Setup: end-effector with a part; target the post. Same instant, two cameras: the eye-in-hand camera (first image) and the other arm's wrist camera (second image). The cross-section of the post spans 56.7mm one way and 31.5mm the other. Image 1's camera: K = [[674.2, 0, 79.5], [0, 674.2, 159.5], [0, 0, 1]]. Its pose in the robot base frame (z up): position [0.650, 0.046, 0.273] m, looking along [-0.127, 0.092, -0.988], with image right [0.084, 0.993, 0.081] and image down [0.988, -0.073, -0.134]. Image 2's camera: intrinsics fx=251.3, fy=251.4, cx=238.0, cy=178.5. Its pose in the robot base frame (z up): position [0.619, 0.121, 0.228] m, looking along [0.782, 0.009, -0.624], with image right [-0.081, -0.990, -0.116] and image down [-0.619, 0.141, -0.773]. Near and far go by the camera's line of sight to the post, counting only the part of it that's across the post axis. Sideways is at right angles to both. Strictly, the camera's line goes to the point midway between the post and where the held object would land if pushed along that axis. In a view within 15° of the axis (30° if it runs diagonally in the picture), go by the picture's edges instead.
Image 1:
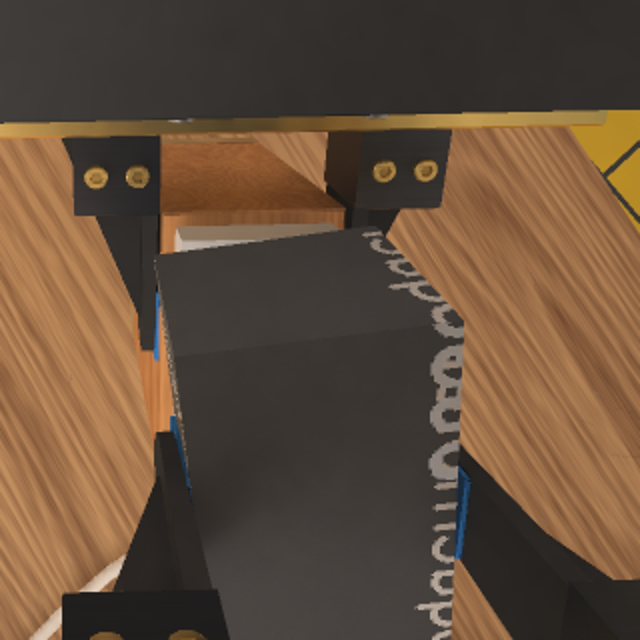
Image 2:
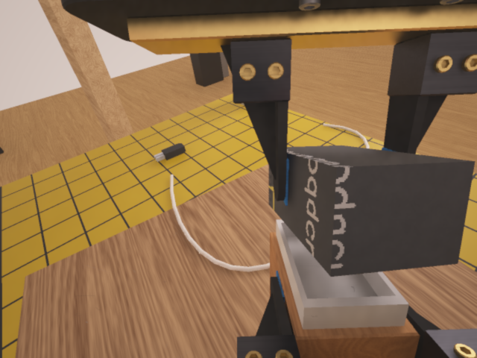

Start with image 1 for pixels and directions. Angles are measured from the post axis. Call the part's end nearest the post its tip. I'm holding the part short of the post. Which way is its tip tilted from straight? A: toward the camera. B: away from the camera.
A

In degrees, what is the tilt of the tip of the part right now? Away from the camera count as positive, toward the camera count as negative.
-6°

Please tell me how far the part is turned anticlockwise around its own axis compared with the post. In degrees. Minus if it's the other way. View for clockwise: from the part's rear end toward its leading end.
8

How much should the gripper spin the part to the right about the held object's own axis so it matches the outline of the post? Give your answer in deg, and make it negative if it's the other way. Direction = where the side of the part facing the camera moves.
8

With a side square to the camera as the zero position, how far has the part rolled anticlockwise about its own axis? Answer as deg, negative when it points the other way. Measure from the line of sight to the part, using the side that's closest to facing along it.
-14

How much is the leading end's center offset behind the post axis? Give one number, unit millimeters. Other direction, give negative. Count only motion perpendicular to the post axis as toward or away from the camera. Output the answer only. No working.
-4.8

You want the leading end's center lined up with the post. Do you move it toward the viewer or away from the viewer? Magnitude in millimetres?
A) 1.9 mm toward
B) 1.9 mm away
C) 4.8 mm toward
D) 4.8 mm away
D

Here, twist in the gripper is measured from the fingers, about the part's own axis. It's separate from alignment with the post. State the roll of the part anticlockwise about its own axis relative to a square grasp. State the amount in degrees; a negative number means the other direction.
8
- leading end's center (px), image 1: [273, 392]
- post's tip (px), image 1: [259, 374]
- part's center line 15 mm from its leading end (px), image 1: [298, 456]
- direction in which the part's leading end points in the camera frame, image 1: [0.01, -0.34, 0.94]
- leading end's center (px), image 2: [335, 226]
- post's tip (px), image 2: [325, 250]
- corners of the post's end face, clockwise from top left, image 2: [276, 219], [337, 217], [409, 304], [304, 307]
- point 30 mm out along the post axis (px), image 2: [330, 181]
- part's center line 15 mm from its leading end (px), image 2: [337, 186]
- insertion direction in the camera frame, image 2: [0.04, 0.95, 0.31]
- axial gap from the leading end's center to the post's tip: 13.9 mm
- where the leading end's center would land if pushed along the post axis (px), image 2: [332, 257]
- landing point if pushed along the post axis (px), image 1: [253, 353]
